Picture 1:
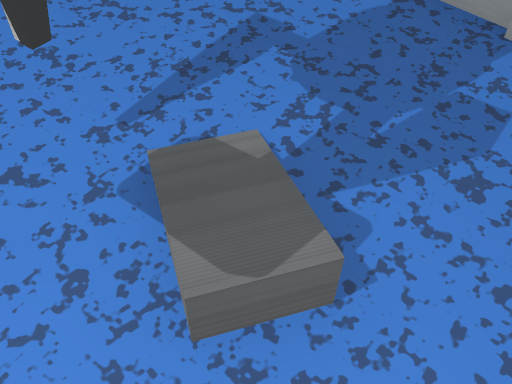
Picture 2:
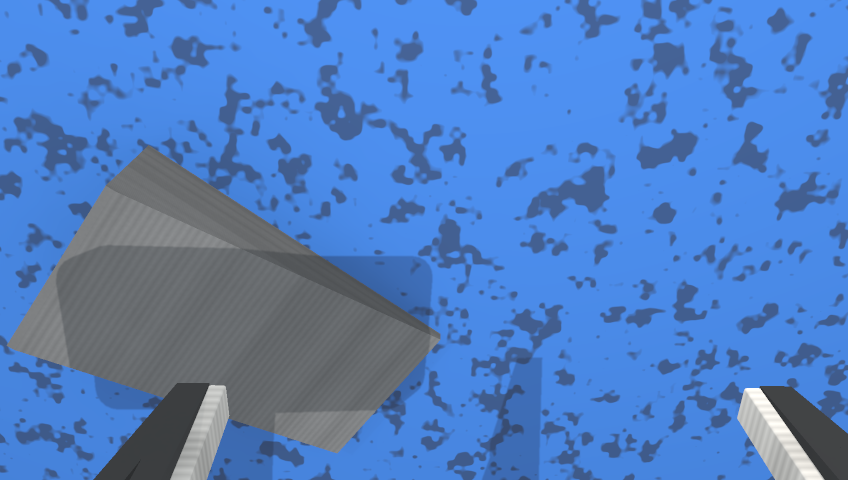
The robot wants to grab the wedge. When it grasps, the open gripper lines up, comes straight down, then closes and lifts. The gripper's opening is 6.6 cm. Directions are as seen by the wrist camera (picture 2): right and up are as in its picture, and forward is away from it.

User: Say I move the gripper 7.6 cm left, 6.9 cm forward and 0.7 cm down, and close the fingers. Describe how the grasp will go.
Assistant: The fingers miss it, and close on air.

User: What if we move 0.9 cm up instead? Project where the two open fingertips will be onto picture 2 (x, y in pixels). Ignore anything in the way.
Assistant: (228, 327) and (739, 330)

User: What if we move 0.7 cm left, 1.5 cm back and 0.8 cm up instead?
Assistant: (125, 359) and (731, 362)
